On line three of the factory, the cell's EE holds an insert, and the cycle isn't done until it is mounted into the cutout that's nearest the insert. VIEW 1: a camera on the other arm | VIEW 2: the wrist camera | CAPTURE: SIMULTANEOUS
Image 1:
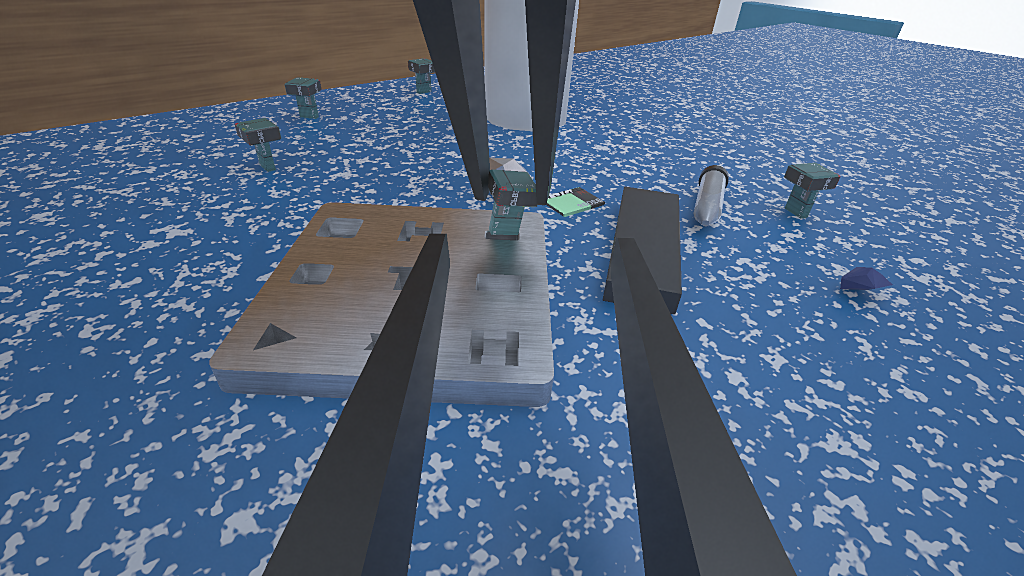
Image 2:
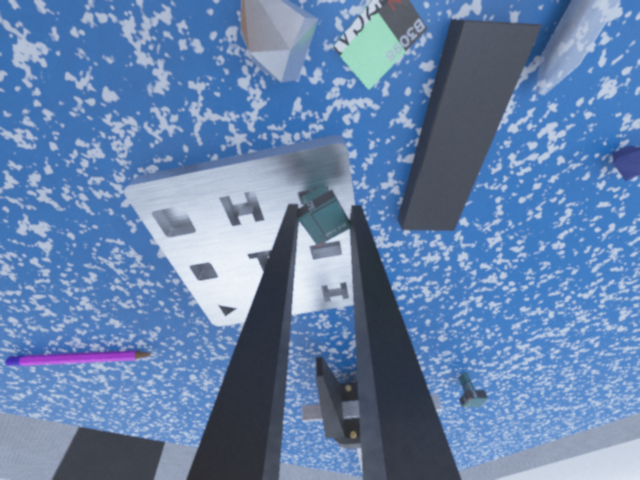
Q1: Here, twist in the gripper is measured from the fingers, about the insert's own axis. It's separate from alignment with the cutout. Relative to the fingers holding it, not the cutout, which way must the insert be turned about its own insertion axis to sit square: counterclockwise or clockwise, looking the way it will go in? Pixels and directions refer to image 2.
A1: Clockwise

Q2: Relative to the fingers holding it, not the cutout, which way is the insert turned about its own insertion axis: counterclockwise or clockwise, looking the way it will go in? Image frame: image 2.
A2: Counterclockwise

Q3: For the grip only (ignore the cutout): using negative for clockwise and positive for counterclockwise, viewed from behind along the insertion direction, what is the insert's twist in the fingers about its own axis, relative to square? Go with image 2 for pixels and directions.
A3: 29°

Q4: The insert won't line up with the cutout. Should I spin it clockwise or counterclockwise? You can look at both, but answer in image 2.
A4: Spin it 17° clockwise.

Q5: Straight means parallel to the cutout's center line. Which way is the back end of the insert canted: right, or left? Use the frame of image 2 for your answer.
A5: It's canted right.

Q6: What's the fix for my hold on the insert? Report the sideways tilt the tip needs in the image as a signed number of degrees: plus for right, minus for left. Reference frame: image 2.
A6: 9°

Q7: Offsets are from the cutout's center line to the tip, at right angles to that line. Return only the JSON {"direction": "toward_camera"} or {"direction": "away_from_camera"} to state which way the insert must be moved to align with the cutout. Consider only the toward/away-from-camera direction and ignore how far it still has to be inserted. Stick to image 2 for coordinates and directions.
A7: {"direction": "away_from_camera"}

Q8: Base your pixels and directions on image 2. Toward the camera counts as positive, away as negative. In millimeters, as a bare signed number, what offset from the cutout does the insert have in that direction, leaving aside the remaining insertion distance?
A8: 1
